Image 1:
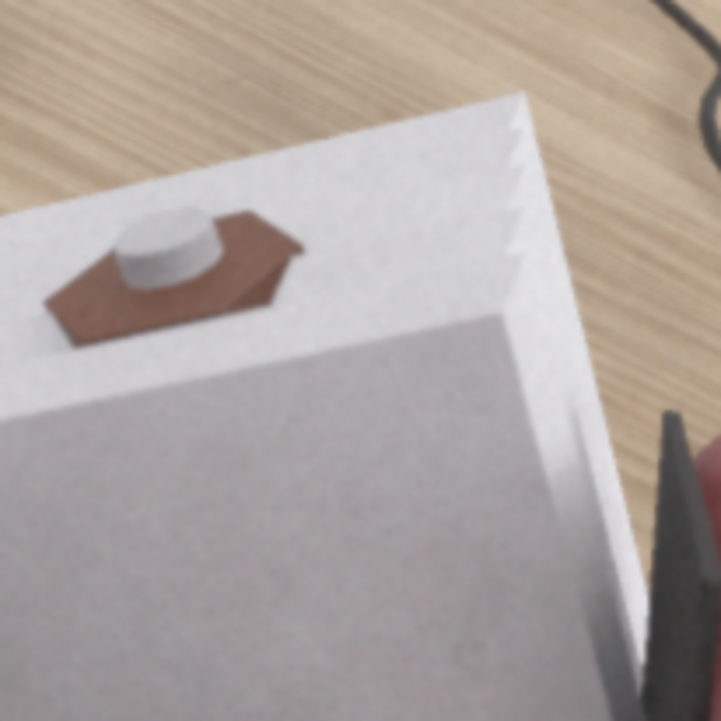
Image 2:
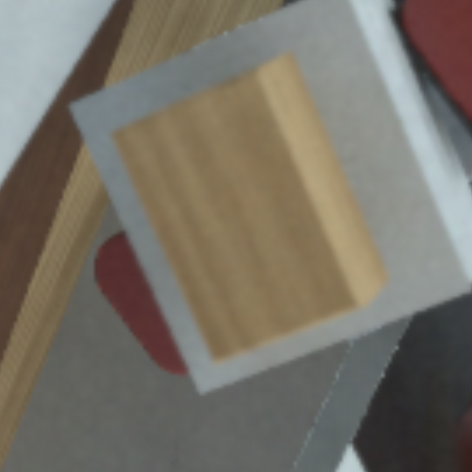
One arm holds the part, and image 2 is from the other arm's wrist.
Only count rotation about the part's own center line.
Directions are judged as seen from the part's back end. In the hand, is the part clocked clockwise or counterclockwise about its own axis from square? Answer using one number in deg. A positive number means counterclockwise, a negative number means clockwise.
15
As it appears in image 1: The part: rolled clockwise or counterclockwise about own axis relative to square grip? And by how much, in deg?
counterclockwise, 15°
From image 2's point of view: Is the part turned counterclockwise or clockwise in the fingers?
clockwise
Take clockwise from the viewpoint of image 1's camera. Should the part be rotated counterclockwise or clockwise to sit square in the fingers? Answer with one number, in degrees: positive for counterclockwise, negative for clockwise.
-15
